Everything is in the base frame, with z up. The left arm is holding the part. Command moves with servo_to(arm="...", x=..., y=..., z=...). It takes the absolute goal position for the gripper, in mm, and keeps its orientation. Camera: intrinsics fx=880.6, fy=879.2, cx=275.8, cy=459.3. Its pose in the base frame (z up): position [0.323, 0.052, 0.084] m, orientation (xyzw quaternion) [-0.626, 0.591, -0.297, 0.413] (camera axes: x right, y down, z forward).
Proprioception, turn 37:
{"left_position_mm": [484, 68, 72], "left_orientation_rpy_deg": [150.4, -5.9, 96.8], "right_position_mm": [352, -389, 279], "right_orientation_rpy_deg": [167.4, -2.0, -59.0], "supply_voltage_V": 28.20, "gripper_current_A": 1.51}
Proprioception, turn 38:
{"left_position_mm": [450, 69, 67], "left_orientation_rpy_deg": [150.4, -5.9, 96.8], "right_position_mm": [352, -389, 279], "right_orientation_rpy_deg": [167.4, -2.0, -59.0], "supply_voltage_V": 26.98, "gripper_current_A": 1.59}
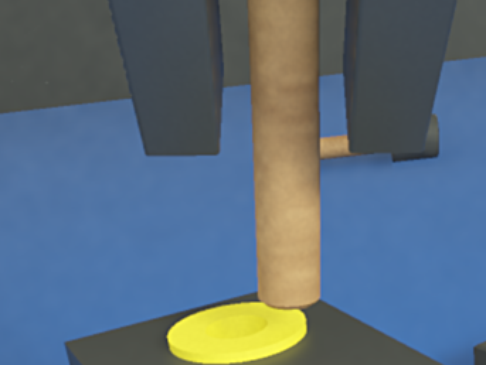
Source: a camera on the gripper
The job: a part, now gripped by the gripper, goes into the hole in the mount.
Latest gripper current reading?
1.59 A

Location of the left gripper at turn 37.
[484, 68, 72]

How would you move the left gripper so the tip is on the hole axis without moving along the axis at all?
servo_to(arm="left", x=452, y=78, z=67)

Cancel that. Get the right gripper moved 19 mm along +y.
servo_to(arm="right", x=352, y=-370, z=279)
